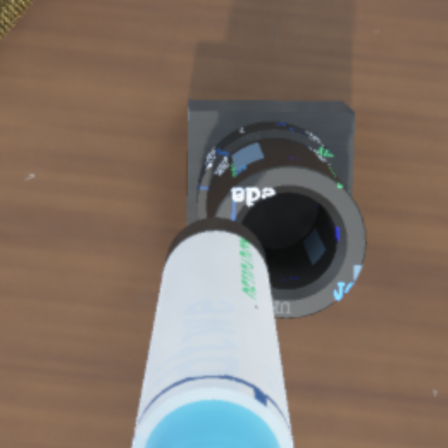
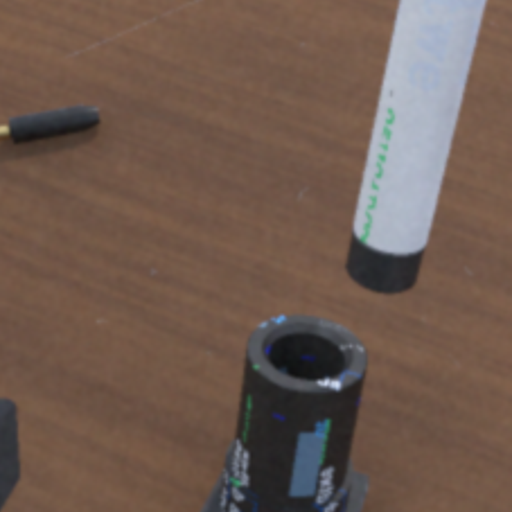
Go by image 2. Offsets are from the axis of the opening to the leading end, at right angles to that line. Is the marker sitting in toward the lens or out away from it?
in
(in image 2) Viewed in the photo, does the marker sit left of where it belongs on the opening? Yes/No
No
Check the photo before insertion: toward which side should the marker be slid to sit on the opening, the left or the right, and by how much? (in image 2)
The left, 16 mm
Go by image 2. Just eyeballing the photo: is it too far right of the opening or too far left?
It's too far right.
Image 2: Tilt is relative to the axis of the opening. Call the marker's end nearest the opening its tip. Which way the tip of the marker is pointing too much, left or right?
It points too much to the left.
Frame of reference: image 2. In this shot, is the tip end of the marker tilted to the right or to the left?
It's tilted to the left.
